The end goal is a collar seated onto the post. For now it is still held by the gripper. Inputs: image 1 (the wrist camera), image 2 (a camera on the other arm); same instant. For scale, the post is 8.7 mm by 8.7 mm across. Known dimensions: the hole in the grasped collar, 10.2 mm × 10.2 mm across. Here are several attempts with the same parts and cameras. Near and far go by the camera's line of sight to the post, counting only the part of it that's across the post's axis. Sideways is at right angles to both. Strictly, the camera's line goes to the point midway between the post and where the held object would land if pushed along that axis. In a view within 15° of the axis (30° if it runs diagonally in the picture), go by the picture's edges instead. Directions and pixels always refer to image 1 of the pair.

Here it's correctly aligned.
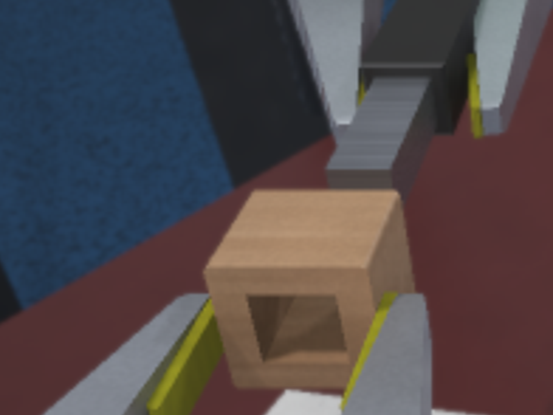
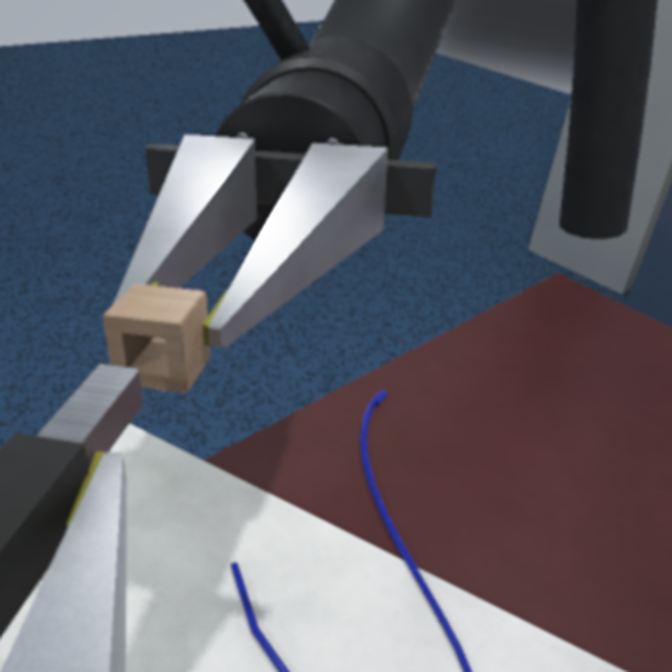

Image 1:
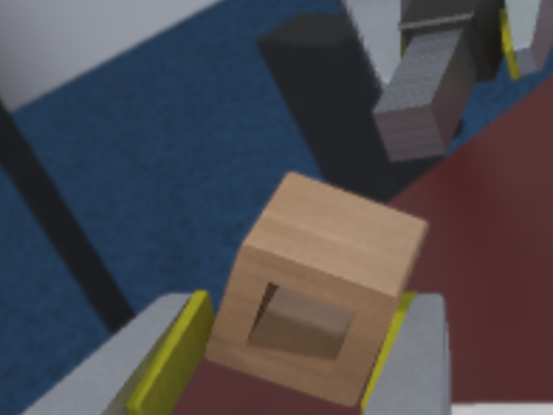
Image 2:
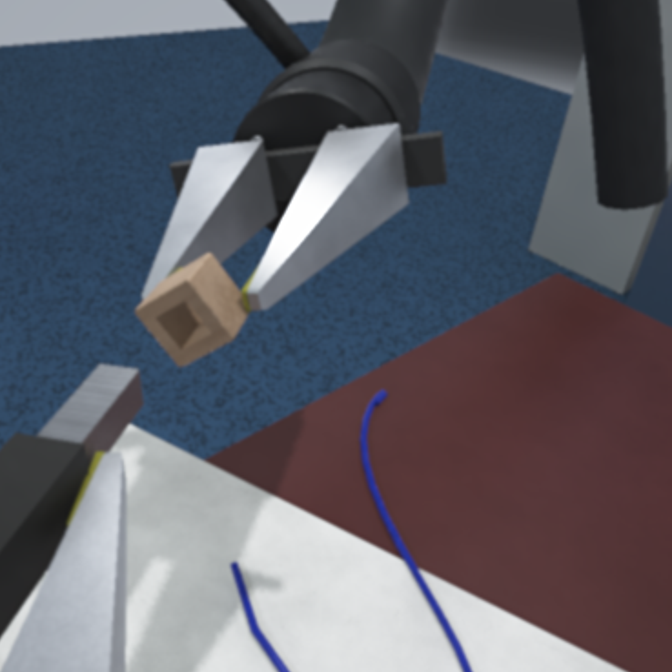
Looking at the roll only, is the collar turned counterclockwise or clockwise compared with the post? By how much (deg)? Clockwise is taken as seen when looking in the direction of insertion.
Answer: Clockwise, 35°

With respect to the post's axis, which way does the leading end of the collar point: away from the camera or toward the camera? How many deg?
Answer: Away, 1°

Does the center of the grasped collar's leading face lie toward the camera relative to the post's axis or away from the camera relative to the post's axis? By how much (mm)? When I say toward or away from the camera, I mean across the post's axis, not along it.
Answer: Away, 2.3 mm
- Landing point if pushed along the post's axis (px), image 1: (392, 140)

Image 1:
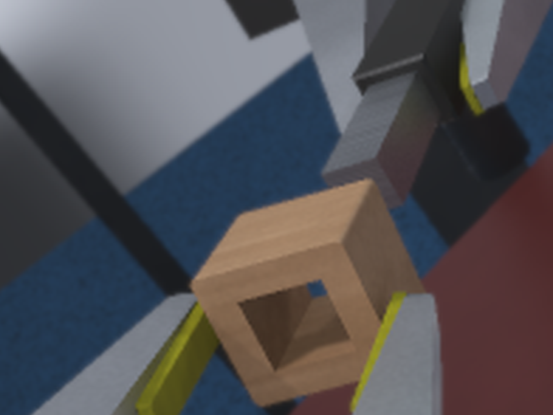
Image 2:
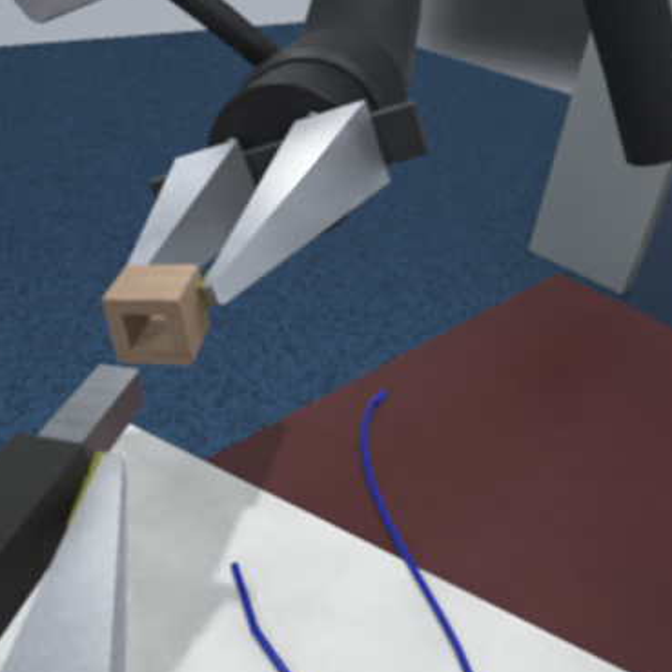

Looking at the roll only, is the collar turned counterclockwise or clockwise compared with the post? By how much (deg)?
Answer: Clockwise, 4°

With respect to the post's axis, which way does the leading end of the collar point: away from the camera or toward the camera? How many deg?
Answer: Away, 6°

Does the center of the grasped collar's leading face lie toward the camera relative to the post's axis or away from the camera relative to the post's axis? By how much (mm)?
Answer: Toward, 2.8 mm
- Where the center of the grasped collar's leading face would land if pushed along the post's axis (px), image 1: (371, 176)

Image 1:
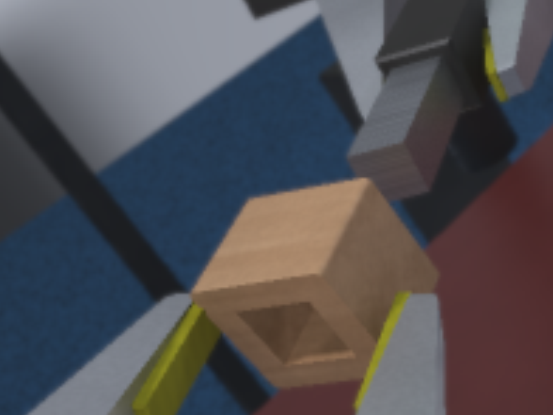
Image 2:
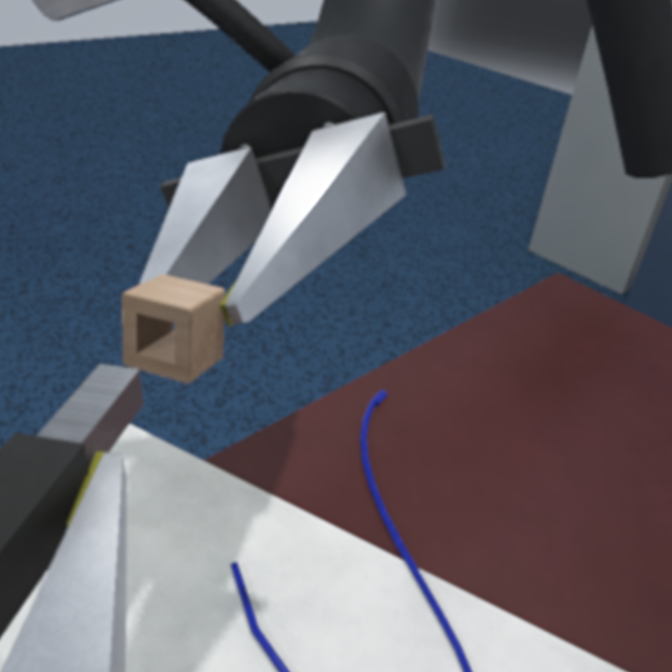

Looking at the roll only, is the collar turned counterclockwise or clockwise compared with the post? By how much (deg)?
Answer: Counterclockwise, 2°

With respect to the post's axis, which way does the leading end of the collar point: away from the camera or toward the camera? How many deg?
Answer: Toward, 13°

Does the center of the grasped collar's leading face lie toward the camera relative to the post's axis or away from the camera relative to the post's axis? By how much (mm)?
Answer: Toward, 0.8 mm
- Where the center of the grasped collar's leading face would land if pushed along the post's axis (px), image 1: (379, 166)

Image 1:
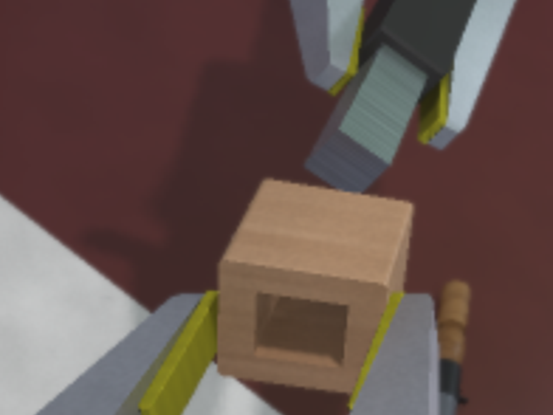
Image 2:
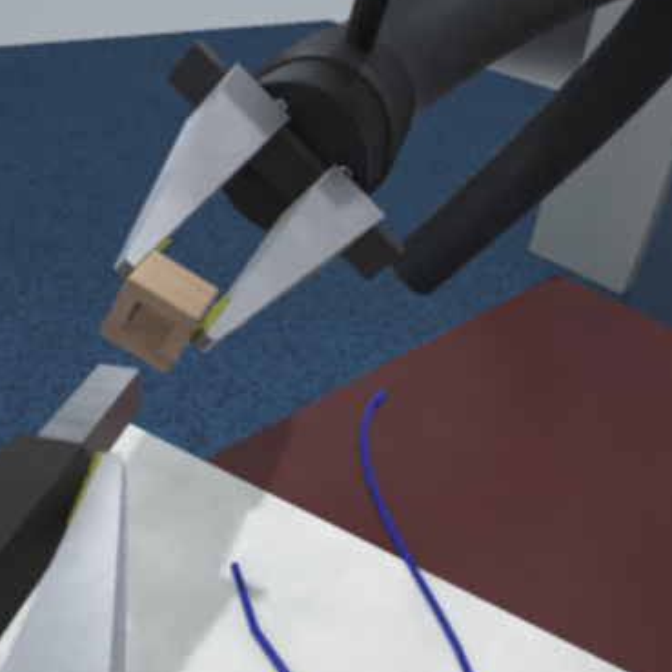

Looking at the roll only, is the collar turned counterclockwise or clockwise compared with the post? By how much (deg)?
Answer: Counterclockwise, 31°

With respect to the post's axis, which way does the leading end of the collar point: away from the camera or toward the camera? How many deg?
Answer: Toward, 1°

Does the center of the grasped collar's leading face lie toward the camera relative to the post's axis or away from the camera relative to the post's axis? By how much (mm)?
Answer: Toward, 2.1 mm
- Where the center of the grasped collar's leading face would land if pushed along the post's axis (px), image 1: (371, 163)
